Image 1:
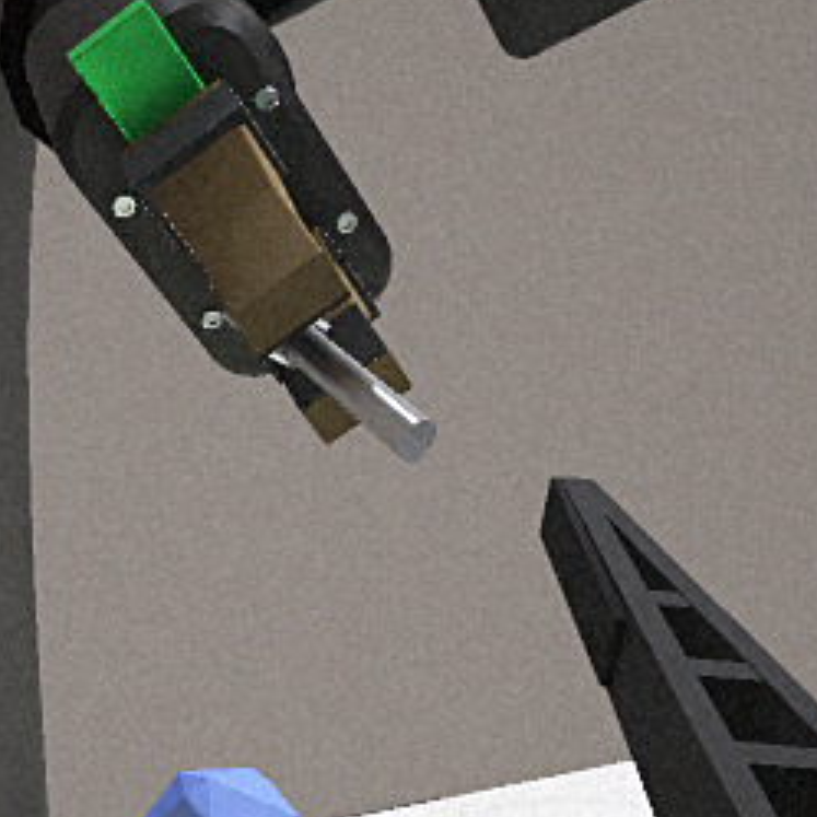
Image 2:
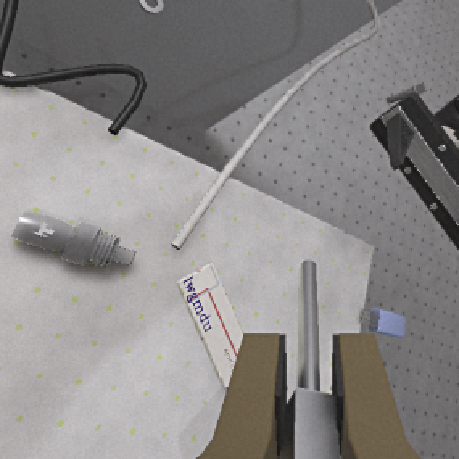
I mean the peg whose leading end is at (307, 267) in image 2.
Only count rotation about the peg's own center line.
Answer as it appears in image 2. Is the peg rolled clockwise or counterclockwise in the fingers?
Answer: clockwise
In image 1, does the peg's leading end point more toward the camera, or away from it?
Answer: toward
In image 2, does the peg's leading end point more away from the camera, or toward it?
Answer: away
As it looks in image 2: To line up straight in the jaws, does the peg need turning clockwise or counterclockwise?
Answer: counterclockwise
